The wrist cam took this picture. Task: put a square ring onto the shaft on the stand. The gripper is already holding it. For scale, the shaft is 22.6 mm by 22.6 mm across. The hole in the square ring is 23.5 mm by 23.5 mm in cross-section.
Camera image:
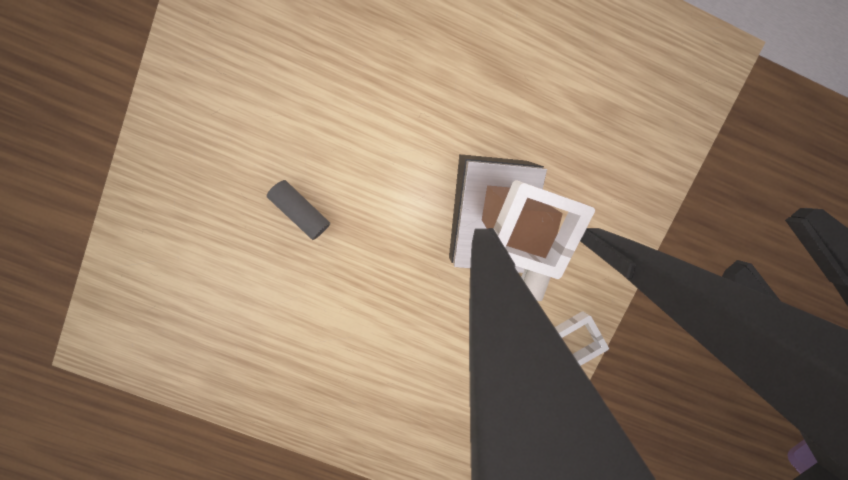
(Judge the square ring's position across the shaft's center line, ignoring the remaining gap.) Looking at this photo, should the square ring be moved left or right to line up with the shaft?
It should be moved right.
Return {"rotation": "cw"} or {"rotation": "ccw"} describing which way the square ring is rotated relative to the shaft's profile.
{"rotation": "cw"}
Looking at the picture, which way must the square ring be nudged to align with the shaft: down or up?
Down
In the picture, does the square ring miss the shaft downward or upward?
It misses upward in the picture.
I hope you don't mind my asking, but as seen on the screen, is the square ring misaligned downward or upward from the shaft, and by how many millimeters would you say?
Upward, 5.0 mm
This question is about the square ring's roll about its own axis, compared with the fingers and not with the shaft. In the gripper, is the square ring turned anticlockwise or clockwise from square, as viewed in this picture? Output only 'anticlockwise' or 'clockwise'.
clockwise
